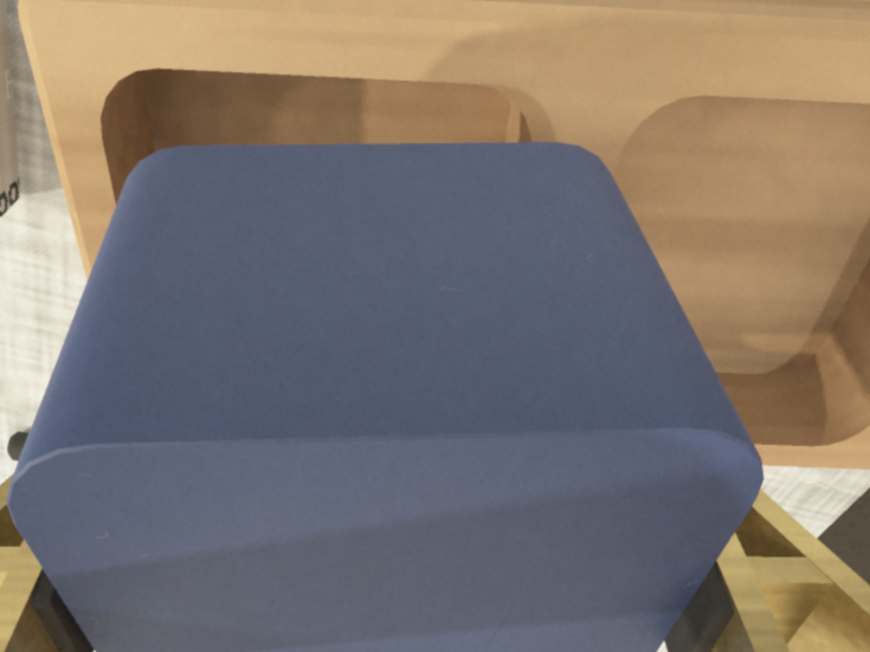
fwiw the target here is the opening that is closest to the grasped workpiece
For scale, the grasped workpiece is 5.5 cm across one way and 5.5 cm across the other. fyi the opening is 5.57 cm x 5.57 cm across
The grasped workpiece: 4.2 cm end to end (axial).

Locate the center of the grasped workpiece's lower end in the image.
[372, 348]
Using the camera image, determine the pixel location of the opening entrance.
[320, 282]
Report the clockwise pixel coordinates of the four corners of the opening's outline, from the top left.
[86, 64], [543, 87], [482, 434], [162, 421]
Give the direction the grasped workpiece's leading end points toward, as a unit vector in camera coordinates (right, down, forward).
[-0.05, -0.75, 0.66]
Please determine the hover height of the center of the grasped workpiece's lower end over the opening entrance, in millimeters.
15.8 mm
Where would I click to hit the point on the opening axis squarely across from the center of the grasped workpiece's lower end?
[311, 341]
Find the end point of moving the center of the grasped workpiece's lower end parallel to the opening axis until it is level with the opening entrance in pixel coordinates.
[374, 289]
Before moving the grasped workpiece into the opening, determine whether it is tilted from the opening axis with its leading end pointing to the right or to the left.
left
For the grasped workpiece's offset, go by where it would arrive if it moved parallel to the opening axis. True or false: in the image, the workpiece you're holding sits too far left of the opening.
False
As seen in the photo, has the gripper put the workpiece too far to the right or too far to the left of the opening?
It has put it too far to the right.
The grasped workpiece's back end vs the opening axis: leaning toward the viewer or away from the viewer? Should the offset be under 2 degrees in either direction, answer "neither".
away
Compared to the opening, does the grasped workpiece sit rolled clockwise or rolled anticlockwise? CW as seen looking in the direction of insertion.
anticlockwise
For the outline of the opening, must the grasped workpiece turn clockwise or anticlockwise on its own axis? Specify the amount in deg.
clockwise, 2 degrees
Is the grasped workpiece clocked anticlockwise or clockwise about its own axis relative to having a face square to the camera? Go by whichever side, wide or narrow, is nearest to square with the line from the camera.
clockwise
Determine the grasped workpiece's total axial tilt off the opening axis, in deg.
7 degrees
